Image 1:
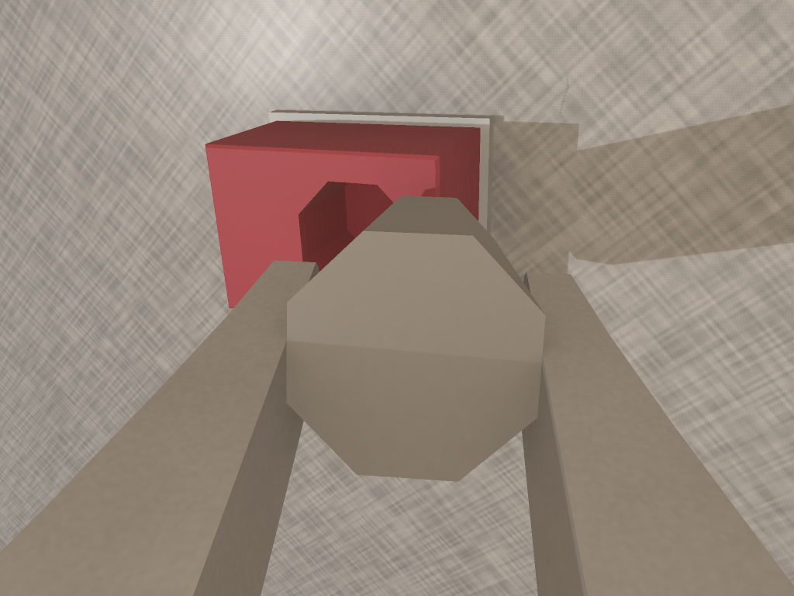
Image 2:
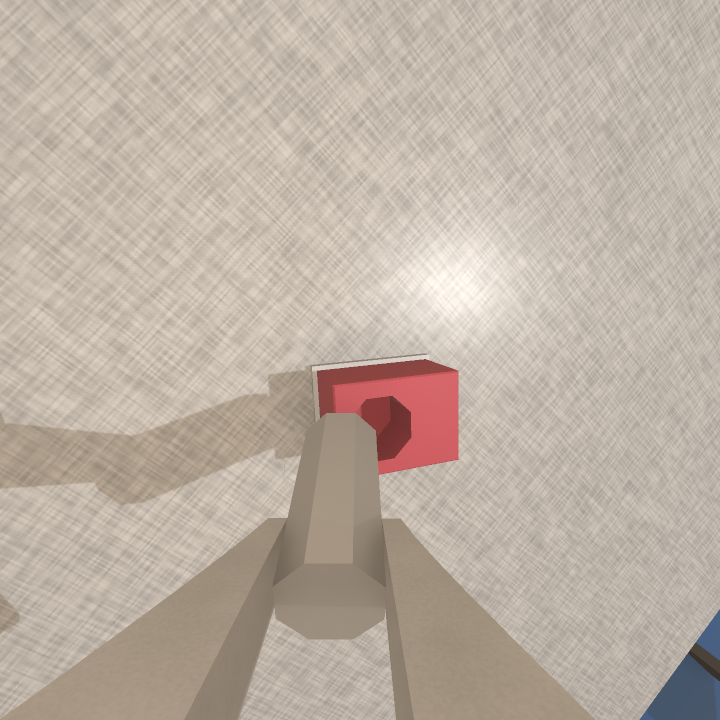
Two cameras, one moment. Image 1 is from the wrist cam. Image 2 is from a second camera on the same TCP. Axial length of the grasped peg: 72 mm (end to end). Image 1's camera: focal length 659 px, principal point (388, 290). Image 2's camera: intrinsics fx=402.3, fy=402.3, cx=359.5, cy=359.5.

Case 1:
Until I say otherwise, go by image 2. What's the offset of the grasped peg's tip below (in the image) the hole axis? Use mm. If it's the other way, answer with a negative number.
1.2
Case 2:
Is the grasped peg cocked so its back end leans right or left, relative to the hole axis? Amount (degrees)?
17° left
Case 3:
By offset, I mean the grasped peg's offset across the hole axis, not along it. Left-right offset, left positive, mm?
20.4 mm
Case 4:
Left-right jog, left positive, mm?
-20.4 mm
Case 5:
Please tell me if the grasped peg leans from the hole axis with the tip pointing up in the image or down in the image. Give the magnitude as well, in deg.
13° up
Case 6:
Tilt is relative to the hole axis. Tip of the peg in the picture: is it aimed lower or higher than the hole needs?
higher
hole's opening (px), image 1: (355, 244)
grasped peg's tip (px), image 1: (426, 263)
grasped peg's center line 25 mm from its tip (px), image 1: (423, 283)
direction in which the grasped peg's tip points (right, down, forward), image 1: [0.08, -0.19, 0.98]
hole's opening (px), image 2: (380, 429)
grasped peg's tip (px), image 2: (341, 442)
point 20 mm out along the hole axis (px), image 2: (397, 445)
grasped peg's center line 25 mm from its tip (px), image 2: (338, 481)
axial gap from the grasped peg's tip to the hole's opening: 7.1 mm
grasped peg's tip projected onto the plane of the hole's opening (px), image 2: (337, 436)
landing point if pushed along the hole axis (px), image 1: (436, 252)
